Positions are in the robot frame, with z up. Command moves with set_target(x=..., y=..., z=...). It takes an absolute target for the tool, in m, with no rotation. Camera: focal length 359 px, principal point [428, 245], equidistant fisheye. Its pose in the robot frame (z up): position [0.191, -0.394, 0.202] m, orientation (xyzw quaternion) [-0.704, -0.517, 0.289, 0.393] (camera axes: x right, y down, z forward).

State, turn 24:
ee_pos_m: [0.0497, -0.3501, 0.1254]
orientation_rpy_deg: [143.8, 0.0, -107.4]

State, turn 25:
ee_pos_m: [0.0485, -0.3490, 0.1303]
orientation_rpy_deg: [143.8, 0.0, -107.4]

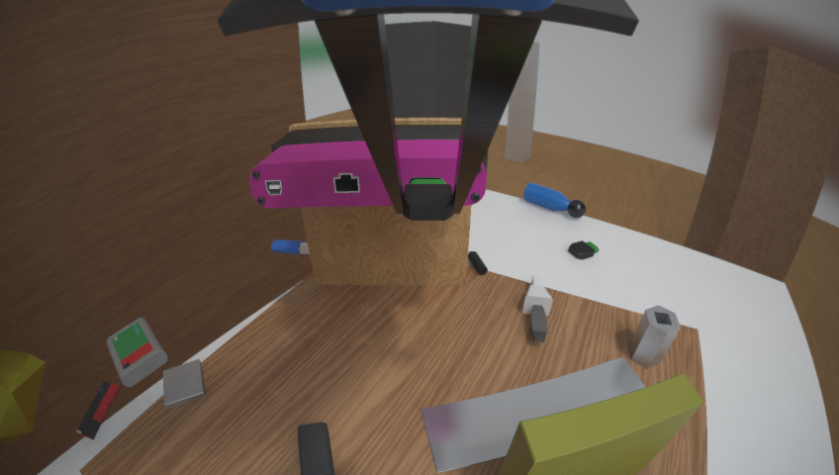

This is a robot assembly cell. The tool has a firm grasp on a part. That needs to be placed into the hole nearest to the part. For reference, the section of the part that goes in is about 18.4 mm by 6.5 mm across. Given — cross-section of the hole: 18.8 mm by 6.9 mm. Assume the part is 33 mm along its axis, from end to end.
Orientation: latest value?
[143.8, 0.0, -107.4]
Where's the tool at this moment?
[0.0485, -0.3490, 0.1303]
